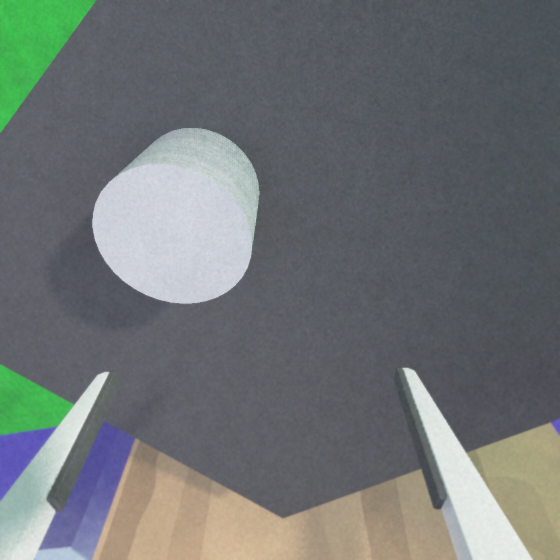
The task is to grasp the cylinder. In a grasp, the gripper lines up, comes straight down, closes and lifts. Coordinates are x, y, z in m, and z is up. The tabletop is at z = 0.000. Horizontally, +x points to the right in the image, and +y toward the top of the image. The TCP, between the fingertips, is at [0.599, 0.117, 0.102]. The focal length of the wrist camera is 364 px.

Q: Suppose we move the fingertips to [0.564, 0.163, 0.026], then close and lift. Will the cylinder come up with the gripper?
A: No

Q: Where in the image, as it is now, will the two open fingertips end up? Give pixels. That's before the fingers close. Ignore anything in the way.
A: [73, 143] and [277, 138]

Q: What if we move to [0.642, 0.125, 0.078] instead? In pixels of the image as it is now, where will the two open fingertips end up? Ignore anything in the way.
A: [268, 304] and [511, 299]

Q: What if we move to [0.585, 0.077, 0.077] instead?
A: [132, 393] and [327, 391]

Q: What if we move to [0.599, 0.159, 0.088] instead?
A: [98, 224] and [409, 217]

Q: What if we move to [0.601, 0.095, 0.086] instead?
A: [157, 382] and [378, 379]
